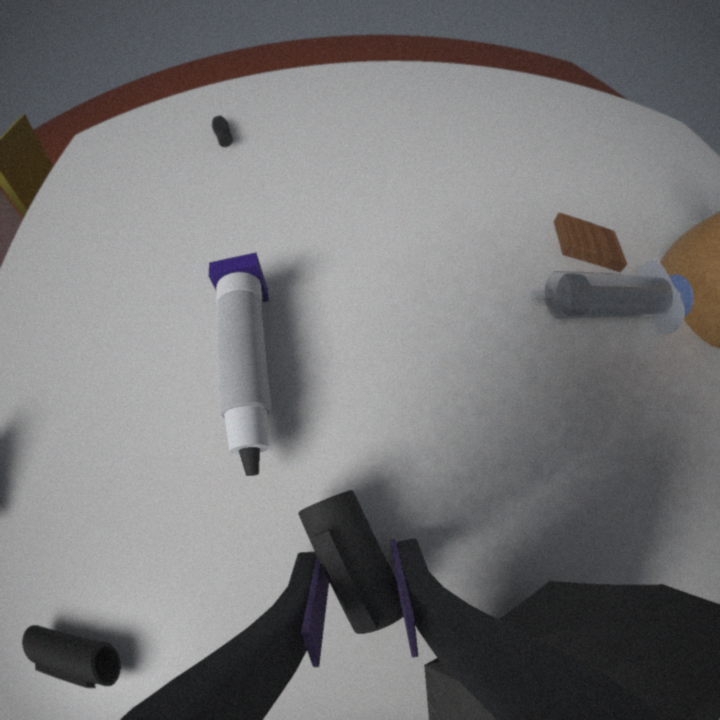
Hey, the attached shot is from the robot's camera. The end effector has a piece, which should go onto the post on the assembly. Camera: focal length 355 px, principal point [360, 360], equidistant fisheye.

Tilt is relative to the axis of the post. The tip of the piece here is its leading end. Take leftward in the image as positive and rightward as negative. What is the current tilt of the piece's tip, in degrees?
13°
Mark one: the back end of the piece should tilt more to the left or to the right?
left
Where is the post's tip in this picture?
[252, 474]
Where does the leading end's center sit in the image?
[325, 501]
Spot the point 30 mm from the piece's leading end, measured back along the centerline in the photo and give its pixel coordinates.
[373, 601]
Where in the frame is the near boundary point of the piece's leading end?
[327, 497]
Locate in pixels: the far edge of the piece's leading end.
[323, 504]
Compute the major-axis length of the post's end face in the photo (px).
13 px
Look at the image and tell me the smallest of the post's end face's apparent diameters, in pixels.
2 px
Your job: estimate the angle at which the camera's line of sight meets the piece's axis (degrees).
86°
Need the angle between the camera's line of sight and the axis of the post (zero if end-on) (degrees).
80°
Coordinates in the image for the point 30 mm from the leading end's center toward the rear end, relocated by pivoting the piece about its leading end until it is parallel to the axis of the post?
[348, 609]
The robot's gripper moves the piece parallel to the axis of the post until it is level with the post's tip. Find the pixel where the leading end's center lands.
[318, 465]
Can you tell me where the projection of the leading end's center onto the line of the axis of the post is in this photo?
[257, 511]
